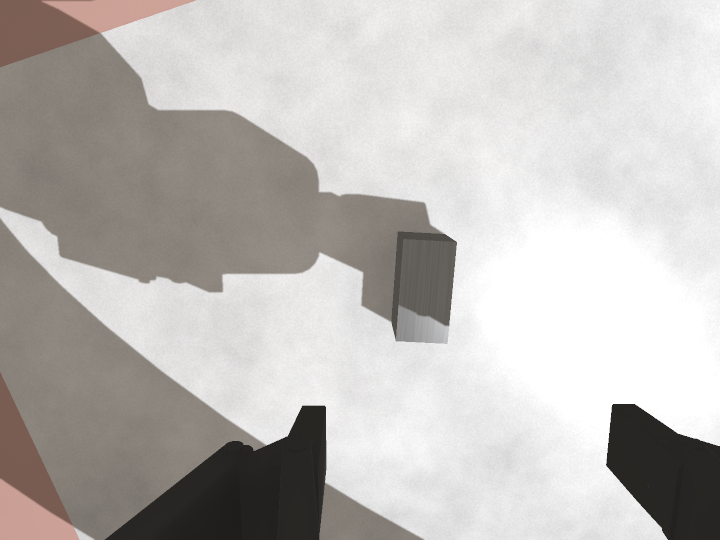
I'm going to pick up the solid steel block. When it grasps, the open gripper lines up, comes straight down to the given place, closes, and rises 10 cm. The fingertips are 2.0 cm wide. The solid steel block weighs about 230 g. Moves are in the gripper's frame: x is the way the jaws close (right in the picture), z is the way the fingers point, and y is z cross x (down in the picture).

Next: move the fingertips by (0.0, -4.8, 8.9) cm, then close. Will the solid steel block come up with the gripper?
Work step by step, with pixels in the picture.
Open fingertips: (334, 238) and (520, 238)
Their height above the table: 1.3 cm
Way in: clear.
The fingers overlap it by 1.6 cm from their tips.
Width at the pads: 2.2 cm
Once gripped, the pads press on it head-on.
Weight: about 230 g
Center of mass: (421, 285), 1.9 cm horizontally from the middle of where it's gripped
The pads can hold that.
Answer: Yes.

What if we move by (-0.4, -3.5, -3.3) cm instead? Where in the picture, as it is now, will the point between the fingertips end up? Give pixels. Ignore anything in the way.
(486, 367)
